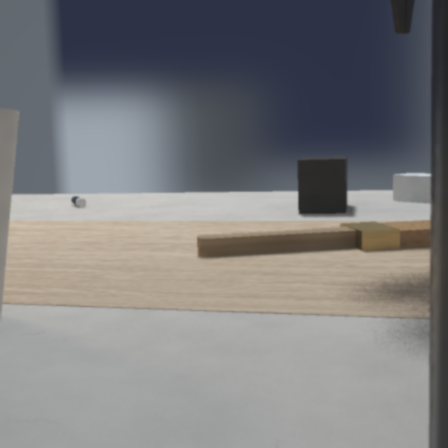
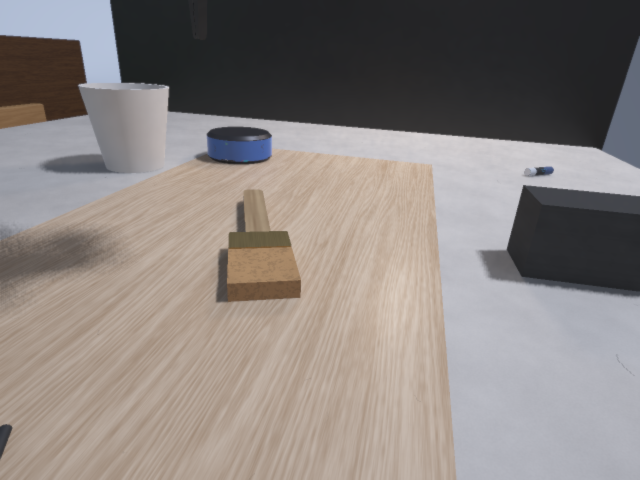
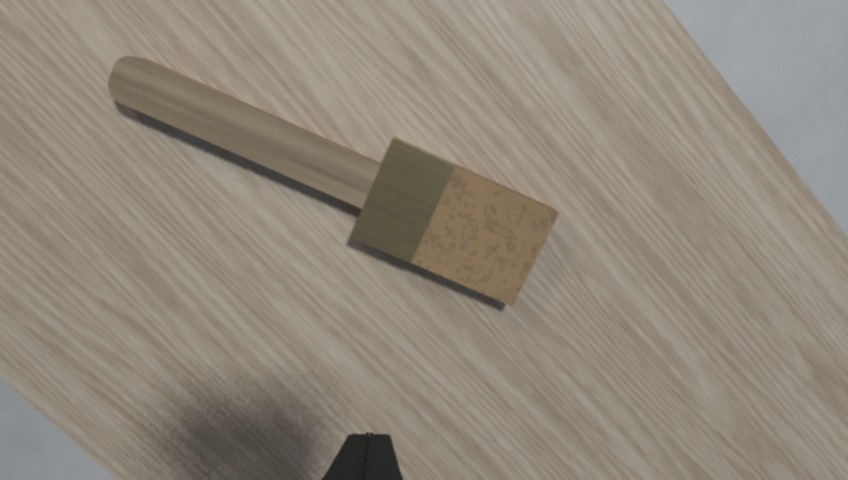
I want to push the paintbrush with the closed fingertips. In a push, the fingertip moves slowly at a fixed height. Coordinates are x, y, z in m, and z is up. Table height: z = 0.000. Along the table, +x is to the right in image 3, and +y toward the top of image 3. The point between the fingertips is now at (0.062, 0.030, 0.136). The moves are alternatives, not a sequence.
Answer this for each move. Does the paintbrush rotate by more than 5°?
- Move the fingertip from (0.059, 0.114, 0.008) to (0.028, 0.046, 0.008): Yes.
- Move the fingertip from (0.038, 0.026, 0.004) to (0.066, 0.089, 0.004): Yes.
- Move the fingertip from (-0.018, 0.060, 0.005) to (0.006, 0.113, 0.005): Yes.
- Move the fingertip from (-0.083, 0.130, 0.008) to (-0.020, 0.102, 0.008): No.
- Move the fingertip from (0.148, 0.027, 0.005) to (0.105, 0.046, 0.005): No.
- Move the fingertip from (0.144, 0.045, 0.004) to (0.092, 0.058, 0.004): No.
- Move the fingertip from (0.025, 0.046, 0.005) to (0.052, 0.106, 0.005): Yes.
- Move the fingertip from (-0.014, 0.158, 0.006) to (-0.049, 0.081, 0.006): Yes.
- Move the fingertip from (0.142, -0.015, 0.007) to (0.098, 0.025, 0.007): No.
